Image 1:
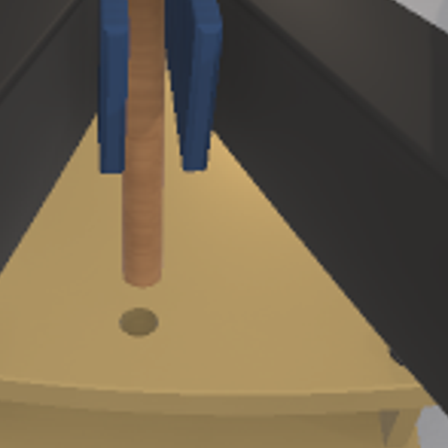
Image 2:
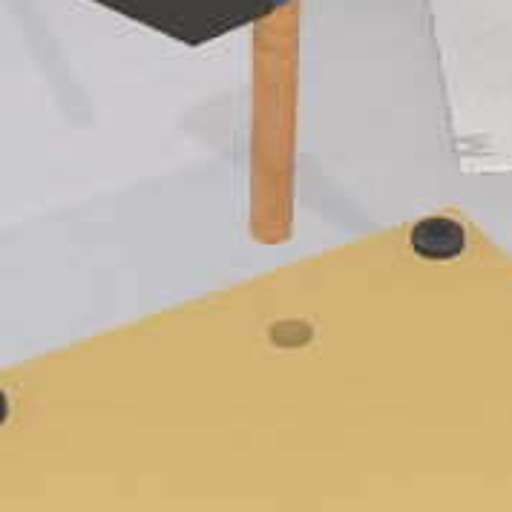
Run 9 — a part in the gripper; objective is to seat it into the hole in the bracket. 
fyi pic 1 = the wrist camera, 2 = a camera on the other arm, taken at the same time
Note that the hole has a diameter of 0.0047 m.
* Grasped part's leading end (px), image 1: (142, 274)
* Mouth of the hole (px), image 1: (138, 322)
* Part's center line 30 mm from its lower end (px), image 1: (142, 42)
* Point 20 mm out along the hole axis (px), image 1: (140, 210)
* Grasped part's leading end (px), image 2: (270, 229)
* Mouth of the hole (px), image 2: (290, 333)
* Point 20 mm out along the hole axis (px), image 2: (283, 176)
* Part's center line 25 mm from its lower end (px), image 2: (276, 27)
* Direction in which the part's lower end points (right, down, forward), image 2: [0.03, 0.76, 0.65]
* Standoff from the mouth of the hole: 12.1 mm
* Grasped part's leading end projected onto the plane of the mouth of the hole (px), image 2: (275, 321)
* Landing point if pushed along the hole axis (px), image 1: (140, 337)
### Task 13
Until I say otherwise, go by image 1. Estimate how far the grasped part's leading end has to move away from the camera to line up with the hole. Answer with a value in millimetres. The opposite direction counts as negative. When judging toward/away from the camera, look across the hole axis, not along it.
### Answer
2.5
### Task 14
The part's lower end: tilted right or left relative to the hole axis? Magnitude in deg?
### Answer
Right, 0.6°
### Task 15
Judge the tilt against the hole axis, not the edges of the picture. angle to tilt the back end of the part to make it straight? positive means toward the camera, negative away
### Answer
+5.9°
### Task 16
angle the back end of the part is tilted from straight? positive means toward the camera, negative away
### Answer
-5.9°
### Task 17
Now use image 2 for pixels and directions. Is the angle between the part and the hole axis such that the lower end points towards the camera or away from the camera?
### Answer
Away
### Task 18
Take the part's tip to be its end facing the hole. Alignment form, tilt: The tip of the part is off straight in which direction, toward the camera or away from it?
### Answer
The tip is off straight by 4.8° away from the camera.
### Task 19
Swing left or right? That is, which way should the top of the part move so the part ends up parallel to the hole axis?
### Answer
Left
